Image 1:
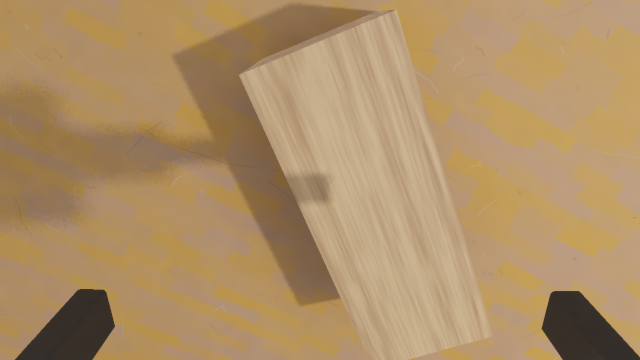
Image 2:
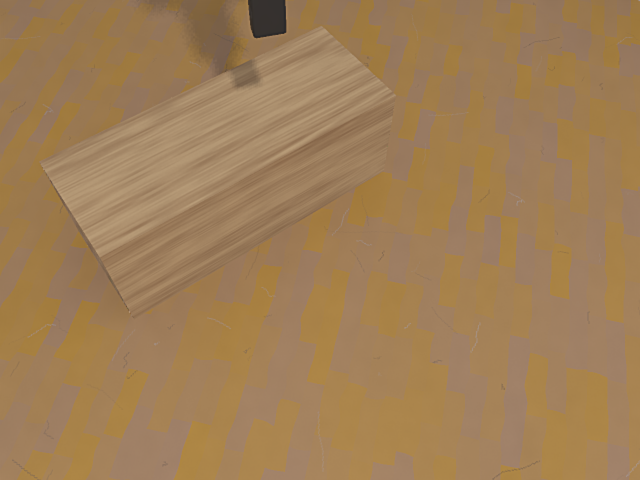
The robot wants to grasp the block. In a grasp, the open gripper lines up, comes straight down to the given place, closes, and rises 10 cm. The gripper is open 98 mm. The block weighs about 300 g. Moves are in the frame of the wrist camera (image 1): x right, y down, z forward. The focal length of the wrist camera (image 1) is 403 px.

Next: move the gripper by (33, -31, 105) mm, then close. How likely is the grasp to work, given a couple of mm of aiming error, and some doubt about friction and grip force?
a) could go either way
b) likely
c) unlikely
b

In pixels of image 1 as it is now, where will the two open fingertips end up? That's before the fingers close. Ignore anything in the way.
(289, 176) and (491, 176)

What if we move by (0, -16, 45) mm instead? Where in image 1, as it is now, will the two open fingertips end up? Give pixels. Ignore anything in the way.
(180, 218) and (470, 219)

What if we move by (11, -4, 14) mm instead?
(180, 276) and (555, 277)

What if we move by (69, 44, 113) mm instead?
(361, 323) and (555, 324)
